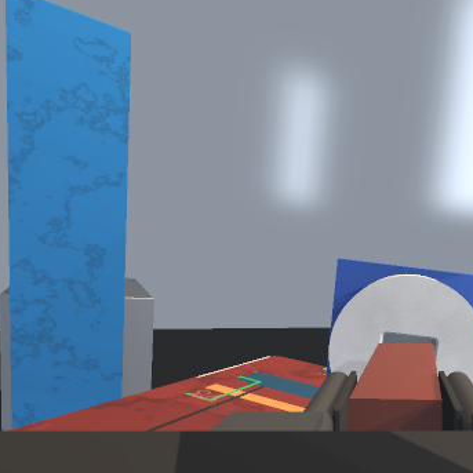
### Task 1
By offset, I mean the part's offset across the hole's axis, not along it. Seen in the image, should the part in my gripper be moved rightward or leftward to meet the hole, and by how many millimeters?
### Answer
Rightward, 1.3 mm
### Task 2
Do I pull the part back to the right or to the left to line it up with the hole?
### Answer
right
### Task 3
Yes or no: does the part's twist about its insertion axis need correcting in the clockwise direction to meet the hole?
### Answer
Yes
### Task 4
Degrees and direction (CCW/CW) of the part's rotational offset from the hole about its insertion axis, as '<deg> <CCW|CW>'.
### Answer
7 CCW
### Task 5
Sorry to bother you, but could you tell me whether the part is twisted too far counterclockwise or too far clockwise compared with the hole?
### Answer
Counterclockwise
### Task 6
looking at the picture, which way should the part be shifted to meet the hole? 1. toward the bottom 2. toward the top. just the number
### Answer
1
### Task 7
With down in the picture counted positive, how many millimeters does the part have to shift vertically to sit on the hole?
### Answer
1.1 mm
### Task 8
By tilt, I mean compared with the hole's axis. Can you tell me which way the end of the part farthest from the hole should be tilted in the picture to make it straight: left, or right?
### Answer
Right
